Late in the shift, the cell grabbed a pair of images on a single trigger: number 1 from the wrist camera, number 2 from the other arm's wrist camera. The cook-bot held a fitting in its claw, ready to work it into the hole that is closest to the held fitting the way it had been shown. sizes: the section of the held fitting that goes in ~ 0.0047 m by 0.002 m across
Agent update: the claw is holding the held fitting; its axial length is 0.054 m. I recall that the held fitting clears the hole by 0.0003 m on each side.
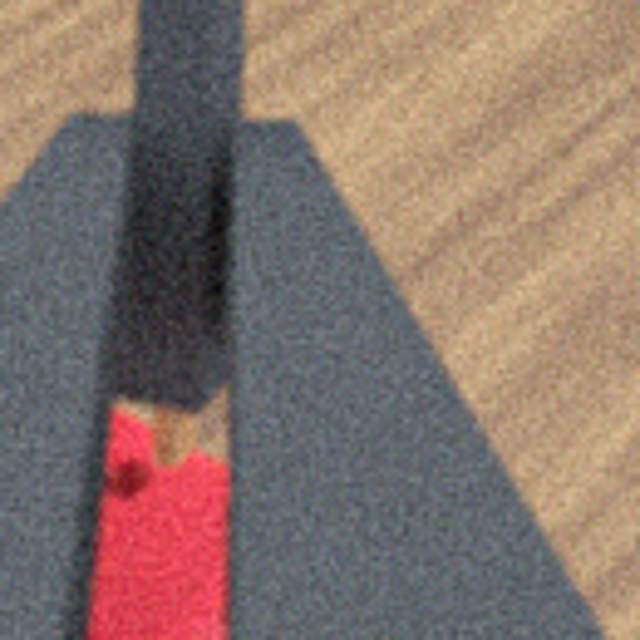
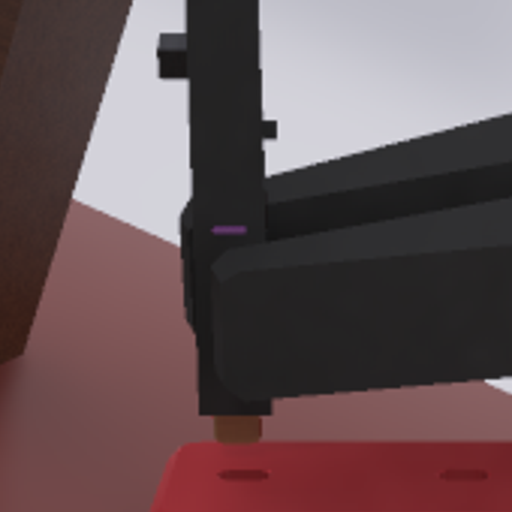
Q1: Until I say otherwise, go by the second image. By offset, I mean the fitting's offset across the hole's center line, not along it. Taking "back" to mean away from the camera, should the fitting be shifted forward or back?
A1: forward

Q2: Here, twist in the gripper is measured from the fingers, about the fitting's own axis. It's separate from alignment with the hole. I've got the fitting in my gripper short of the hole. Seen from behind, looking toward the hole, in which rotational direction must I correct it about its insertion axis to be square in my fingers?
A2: Counter-clockwise

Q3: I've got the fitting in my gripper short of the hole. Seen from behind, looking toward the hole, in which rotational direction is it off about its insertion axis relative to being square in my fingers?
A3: Clockwise

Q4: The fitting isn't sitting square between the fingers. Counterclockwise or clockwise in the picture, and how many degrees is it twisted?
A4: Clockwise, 19°

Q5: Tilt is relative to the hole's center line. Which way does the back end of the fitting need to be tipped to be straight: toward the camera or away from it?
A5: The back end needs to be tipped away from the camera.

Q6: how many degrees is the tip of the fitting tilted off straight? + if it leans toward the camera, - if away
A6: -16°
